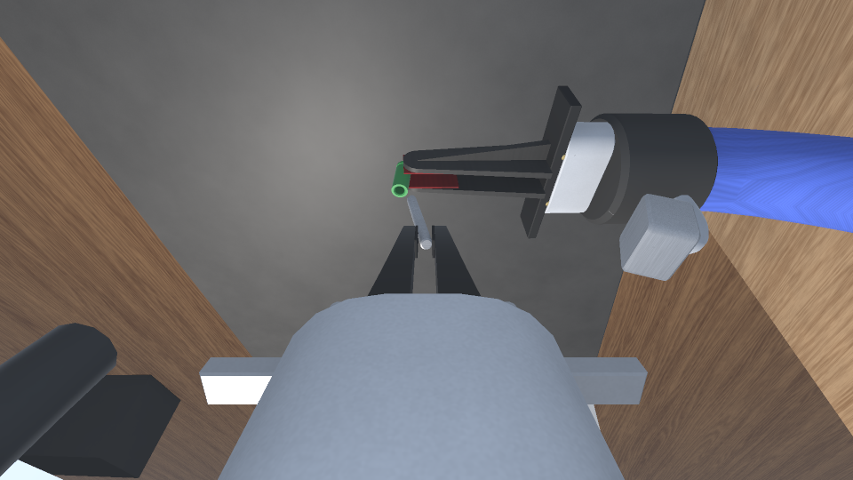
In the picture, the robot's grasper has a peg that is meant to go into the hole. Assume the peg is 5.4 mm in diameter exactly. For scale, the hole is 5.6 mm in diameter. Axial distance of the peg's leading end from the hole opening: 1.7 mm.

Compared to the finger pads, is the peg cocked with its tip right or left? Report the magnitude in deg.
left, 8°
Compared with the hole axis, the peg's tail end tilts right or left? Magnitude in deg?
right, 9°
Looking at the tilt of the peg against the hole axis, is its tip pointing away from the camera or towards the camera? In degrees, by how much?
away, 23°
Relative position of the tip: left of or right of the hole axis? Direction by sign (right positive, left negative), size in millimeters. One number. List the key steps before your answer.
Tip at [411, 199], hole at [399, 190]
Gap along the axis ≈ 1.7 mm
Pushed straight in, it lands at [411, 197]
Its miss has a component of 13.2 px right
Scale that way ≈ 1.78 px/mm
Offset = 13.2 / 1.78 = 7.4 mm
Answer: 7.4
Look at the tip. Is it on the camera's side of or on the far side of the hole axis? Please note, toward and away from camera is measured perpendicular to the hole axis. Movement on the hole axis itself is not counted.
far side
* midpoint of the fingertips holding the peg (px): [424, 233]
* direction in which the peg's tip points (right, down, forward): [-0.15, -0.42, 0.90]
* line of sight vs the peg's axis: 20°
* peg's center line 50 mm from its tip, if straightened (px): [400, 267]
